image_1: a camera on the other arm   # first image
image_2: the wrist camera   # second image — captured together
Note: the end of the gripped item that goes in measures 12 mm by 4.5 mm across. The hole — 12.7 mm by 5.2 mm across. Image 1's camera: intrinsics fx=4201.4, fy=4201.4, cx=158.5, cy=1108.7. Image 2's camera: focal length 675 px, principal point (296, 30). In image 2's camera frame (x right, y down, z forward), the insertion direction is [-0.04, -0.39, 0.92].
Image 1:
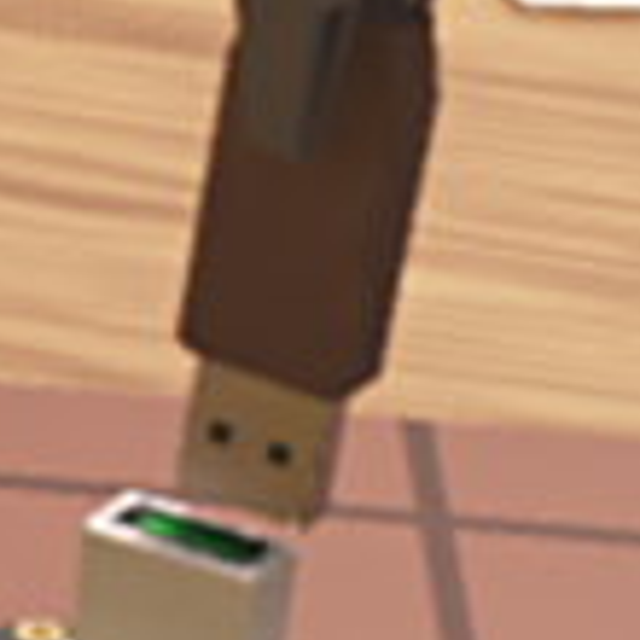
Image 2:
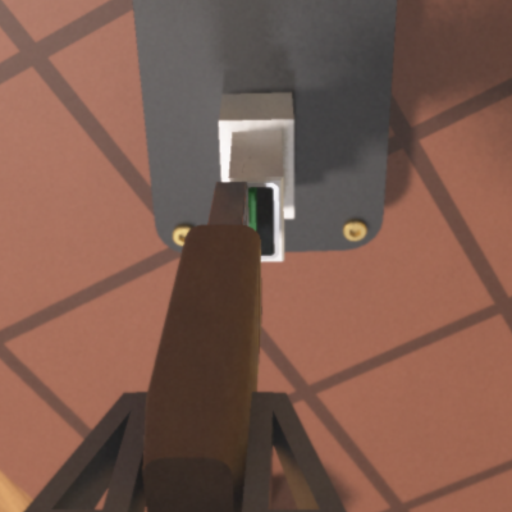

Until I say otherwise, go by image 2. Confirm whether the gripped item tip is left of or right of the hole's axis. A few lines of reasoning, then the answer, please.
Tip at (233, 216), hole at (257, 222)
Gap along the axis ≈ 2.6 mm
Pushed straight in, it lands at (234, 205)
Its miss has a component of 23.6 px left
Scale that way ≈ 6.81 px/mm
Offset = 23.6 / 6.81 = 3.5 mm
Answer: left
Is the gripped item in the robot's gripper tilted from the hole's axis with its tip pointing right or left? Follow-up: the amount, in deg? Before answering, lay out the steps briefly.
Tip at (233, 216)
30 mm back along its center line: (207, 396)
If it were straight, that would be at (220, 406)
The difference has a component of 14.1 px left
At about 9.91 px/mm, that's 14.1 / 9.91 = 1.4 mm
Its tail end leans asin(1.4 / 30) = 3° that way, so its tip points right
Answer: right, 3°
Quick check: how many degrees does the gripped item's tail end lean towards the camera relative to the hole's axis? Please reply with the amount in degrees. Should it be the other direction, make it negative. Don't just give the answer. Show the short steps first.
Tip at (233, 216)
30 mm back along its center line: (207, 396)
If it were straight, that would be at (220, 406)
The difference has a component of 9.0 px towards the camera
At about 6.97 px/mm, that's 9.0 / 6.97 = 1.3 mm
Its tail end leans asin(1.3 / 30) = 2° that way, so its tip points away from the camera
Answer: 2
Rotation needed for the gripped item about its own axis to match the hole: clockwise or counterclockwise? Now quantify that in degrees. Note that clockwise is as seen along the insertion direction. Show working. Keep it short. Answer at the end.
Across its tip, its midline runs from (217, 216) to (249, 216)
Matched to the hole, that would run from (217, 216) to (249, 216)
So it's rolled about 0°
Answer: 0°
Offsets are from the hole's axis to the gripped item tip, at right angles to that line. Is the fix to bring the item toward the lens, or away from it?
Away from the lens, 3.0 mm.
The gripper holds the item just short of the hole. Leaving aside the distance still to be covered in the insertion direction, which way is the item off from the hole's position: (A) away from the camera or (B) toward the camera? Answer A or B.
B
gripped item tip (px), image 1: (249, 501)
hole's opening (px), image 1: (191, 533)
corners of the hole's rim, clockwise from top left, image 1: (106, 521), (137, 500), (275, 545), (246, 566)
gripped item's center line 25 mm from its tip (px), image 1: (307, 205)
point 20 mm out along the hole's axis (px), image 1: (220, 298)
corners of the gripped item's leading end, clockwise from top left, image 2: (215, 180), (248, 180), (250, 251), (219, 251)
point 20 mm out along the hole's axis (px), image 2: (255, 329)
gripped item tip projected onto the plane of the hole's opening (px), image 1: (245, 531)
